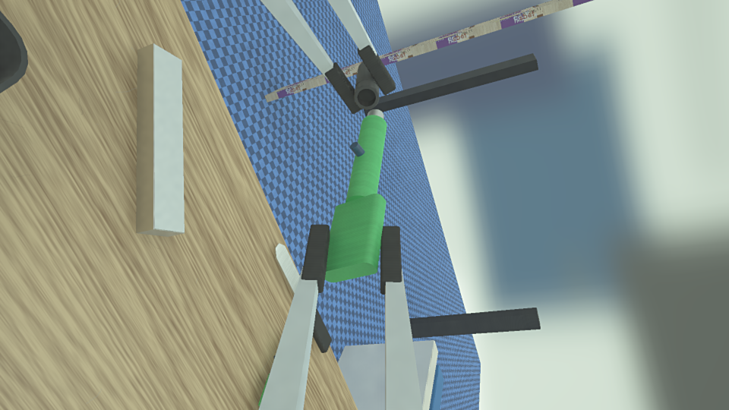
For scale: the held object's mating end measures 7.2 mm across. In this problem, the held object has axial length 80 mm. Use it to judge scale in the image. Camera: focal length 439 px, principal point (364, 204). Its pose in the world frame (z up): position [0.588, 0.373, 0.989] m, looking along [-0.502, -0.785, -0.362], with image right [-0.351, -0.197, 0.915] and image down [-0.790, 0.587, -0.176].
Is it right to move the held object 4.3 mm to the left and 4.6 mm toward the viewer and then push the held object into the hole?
No. Swing the held object's tail end 5° to the right and 17° toward the viewer, pivoting on its tip. Then make that move, and push it straight in.
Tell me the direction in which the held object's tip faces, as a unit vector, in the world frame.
[0.24, -0.97, 0.02]
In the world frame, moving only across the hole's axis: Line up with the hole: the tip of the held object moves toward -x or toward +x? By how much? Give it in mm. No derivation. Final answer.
5.9 mm +x
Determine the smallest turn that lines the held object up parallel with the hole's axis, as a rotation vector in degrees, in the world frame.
[12, 3, -14]
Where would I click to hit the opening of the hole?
(366, 97)
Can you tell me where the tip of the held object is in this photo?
(375, 115)
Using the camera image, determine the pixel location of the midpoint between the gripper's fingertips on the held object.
(355, 232)
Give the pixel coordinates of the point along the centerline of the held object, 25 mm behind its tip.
(368, 155)
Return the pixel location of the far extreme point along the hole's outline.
(366, 106)
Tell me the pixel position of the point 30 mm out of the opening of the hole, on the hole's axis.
(364, 123)
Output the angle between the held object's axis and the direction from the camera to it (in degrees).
39
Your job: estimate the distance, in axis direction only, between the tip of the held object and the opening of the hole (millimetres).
9.2
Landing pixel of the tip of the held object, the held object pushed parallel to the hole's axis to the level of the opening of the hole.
(375, 107)
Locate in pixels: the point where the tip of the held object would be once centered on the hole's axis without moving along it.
(366, 105)
